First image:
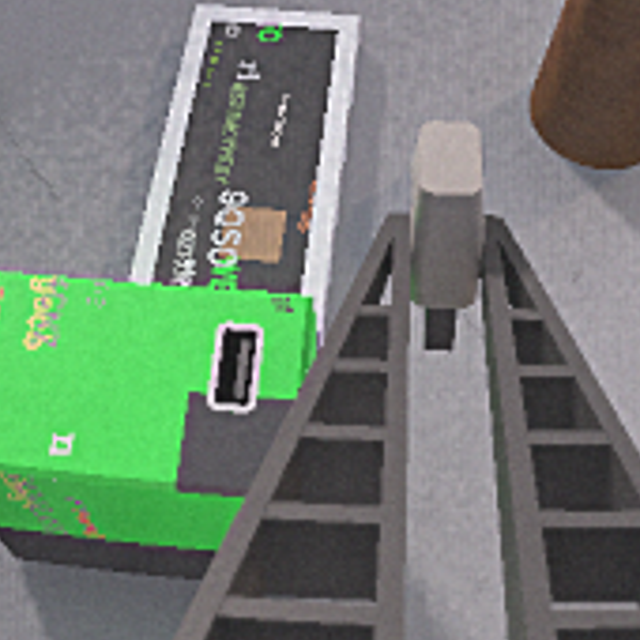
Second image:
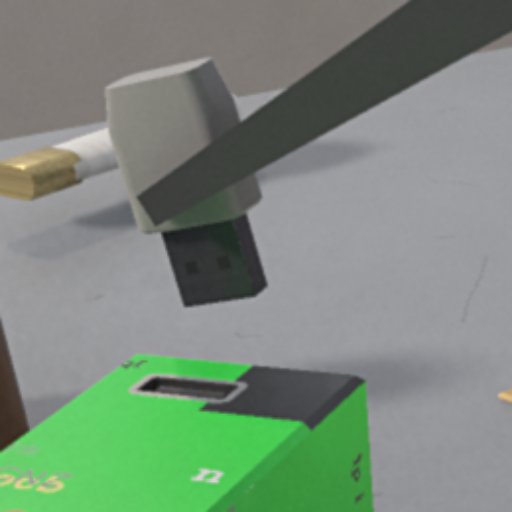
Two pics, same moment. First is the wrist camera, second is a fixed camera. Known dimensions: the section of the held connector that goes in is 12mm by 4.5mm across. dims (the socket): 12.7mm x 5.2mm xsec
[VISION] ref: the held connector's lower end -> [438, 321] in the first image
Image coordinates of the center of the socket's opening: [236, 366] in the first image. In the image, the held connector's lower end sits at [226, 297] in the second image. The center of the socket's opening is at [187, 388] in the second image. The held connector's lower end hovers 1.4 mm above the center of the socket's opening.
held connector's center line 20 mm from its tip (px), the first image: [445, 226]
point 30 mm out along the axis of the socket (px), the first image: [218, 259]
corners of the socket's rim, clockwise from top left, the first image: [223, 327], [258, 330], [248, 406], [213, 403]
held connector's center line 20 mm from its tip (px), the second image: [185, 162]
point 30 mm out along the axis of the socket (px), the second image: [164, 158]
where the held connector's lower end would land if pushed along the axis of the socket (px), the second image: [227, 306]
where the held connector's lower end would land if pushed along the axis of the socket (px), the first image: [437, 325]
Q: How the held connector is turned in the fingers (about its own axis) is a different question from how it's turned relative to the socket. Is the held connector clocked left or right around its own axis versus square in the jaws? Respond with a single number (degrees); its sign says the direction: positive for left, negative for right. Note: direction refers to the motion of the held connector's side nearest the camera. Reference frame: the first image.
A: 0
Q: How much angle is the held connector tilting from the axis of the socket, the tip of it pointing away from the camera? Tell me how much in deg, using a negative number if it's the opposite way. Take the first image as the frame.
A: -12
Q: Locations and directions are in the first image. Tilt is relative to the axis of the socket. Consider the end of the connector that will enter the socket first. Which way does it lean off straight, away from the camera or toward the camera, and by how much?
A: Toward the camera, 12°
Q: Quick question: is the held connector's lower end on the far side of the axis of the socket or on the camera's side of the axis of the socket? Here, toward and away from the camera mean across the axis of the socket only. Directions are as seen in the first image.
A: far side
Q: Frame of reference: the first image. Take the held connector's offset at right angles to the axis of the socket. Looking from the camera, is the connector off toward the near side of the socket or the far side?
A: Far side
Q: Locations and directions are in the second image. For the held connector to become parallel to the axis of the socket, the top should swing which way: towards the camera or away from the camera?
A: towards
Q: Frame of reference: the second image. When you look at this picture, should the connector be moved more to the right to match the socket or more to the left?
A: left
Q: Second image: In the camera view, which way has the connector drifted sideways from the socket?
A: To the right
